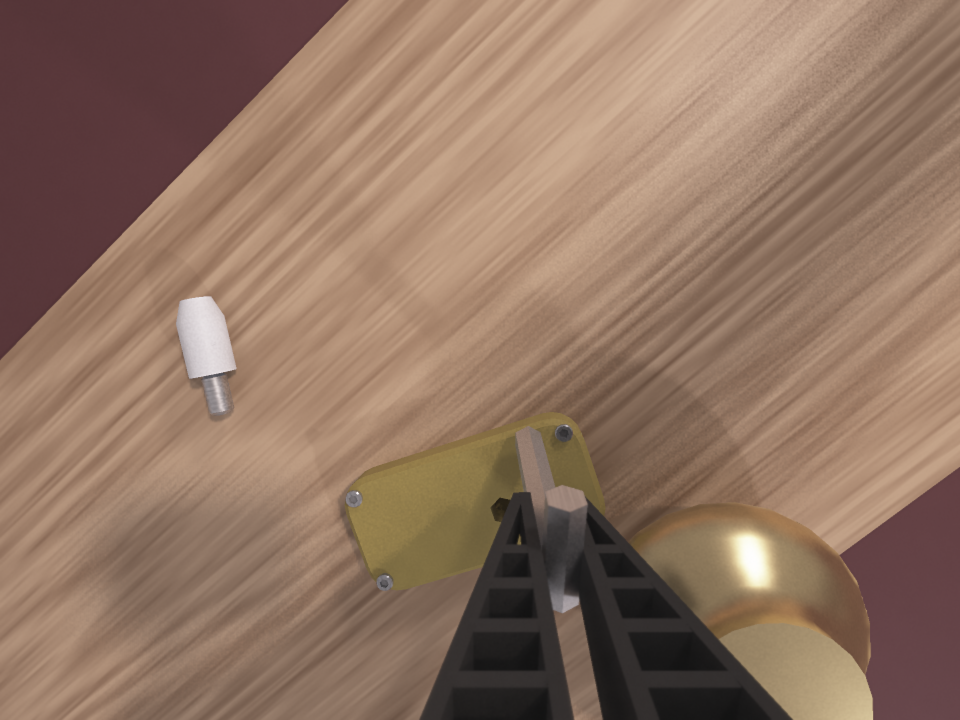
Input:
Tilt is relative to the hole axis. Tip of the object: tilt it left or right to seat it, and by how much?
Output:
Right by 7°
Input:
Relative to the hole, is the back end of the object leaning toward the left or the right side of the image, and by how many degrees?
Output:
Toward the right side, 7 degrees
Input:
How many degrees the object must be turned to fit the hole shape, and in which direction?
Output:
20° counterclockwise
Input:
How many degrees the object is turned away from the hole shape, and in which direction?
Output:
20° clockwise
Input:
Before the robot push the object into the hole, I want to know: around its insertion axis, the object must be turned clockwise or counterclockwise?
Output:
Counterclockwise
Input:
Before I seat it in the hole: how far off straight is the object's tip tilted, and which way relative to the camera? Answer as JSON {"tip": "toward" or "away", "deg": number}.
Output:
{"tip": "toward", "deg": 16}
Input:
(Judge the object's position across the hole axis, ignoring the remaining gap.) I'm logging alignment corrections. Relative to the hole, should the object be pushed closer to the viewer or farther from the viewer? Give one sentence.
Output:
It should be pushed farther from the viewer.
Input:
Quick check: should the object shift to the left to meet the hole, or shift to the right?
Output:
It should shift to the left.
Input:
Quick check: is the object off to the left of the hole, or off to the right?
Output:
It's off to the right.
